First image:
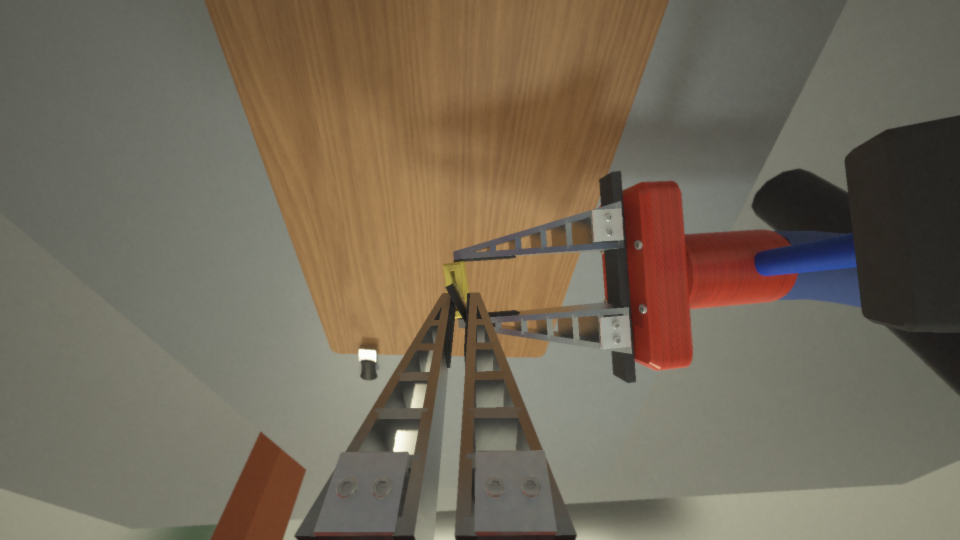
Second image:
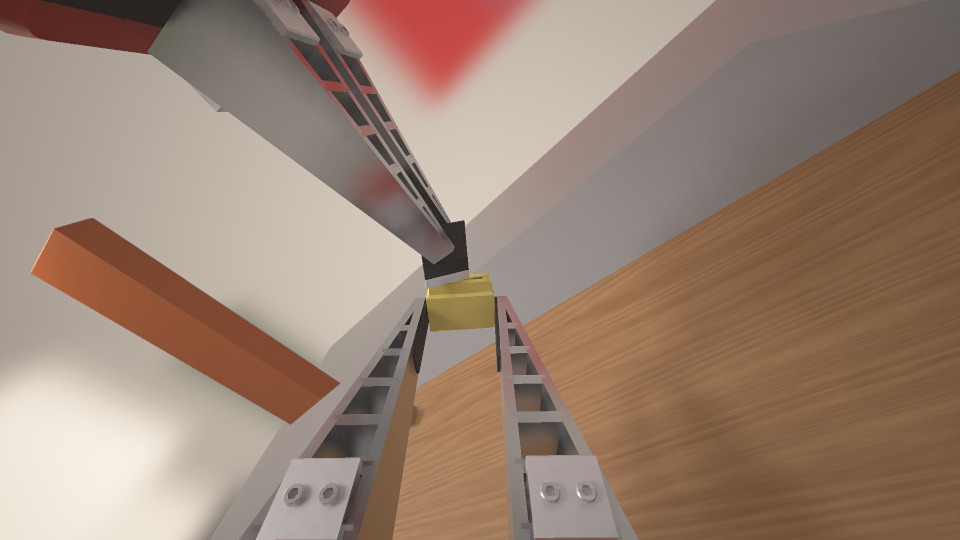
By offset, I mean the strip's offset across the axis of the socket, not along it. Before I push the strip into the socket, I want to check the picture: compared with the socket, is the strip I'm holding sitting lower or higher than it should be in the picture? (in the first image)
lower
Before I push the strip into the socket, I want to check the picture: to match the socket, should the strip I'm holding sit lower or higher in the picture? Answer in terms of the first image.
higher
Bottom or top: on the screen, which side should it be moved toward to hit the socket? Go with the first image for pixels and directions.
top
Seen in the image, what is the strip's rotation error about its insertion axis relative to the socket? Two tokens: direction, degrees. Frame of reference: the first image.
anticlockwise 21.2
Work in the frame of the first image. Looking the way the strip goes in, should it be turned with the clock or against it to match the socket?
With it
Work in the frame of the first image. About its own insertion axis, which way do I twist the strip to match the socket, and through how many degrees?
Clockwise, through 21.2 degrees.
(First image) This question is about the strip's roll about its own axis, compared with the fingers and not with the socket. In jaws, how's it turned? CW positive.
-28.0°
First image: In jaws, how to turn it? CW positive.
+28.0°
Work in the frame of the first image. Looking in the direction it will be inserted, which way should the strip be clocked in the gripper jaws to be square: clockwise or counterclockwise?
Clockwise
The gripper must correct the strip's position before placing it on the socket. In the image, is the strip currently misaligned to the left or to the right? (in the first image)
To the right
